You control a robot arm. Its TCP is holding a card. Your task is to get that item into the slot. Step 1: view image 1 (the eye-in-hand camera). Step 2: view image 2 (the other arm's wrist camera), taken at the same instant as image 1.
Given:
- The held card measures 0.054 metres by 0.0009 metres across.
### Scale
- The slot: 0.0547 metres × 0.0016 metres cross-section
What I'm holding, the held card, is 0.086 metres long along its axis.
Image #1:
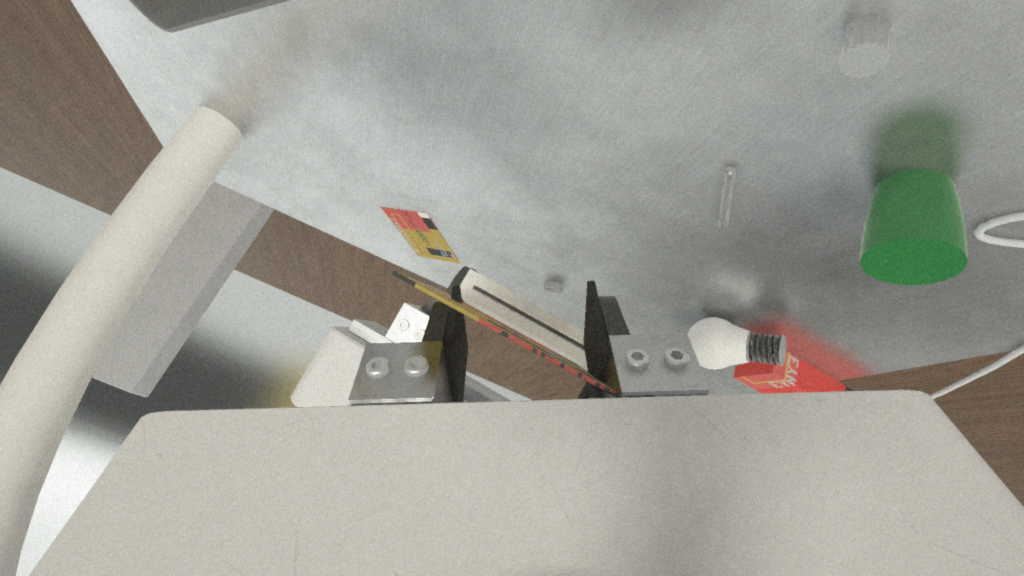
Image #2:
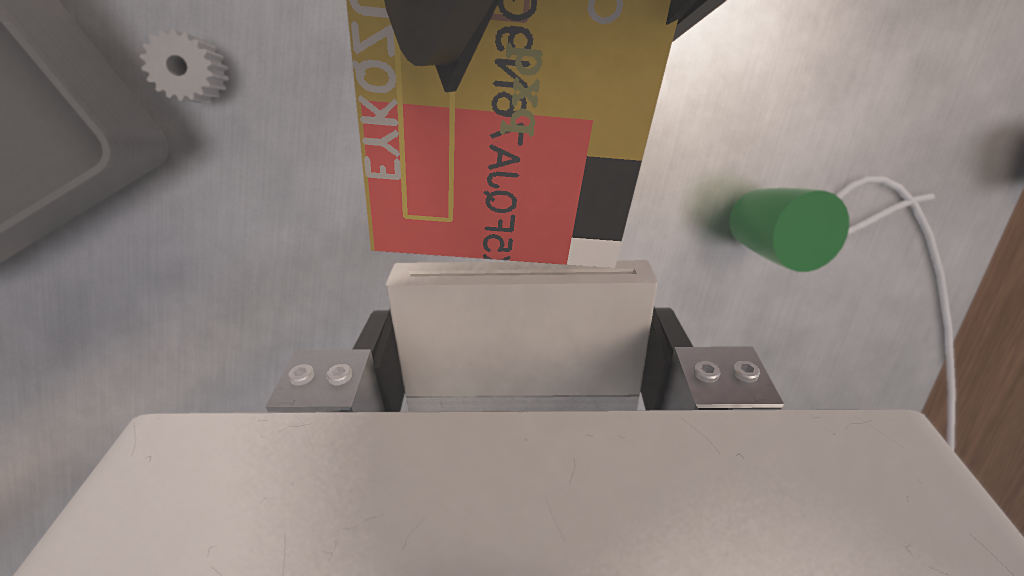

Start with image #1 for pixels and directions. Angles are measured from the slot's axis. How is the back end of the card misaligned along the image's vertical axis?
Tilted down

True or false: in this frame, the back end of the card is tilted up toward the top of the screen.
False

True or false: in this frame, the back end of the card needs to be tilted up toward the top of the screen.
True

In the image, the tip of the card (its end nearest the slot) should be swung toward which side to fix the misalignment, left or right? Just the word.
right

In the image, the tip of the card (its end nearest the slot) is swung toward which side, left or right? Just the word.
left

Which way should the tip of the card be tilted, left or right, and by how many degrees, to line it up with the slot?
Right, 3 degrees

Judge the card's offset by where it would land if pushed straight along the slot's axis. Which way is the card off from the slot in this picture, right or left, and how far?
Left, 9.1 mm

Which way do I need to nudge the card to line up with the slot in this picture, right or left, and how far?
Right, 9.1 mm

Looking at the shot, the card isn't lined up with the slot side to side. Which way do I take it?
Right

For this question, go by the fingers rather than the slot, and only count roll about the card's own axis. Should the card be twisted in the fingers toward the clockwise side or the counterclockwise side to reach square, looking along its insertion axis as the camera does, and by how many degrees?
the counterclockwise side, 31 degrees

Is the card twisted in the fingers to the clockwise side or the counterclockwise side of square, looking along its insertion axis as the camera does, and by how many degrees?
the clockwise side, 31 degrees

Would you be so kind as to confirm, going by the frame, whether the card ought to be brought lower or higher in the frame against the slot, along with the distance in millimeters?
Higher, 4.2 mm

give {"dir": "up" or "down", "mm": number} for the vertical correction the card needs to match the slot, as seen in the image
{"dir": "up", "mm": 4.2}

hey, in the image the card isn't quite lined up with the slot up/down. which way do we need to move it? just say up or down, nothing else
up
